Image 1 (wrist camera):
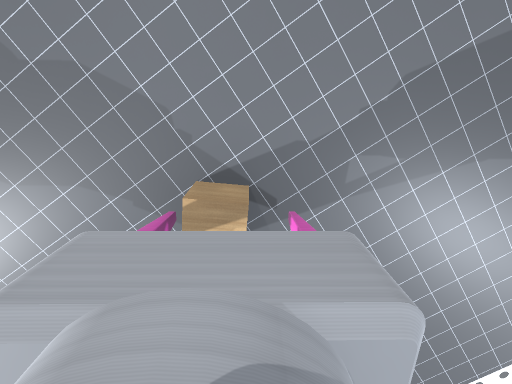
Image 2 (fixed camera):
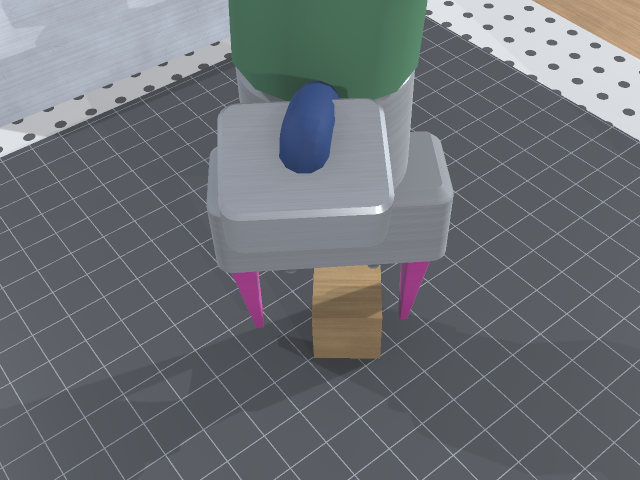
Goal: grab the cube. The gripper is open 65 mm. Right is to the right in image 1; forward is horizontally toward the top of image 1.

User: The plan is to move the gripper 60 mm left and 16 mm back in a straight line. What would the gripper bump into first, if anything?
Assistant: The cube
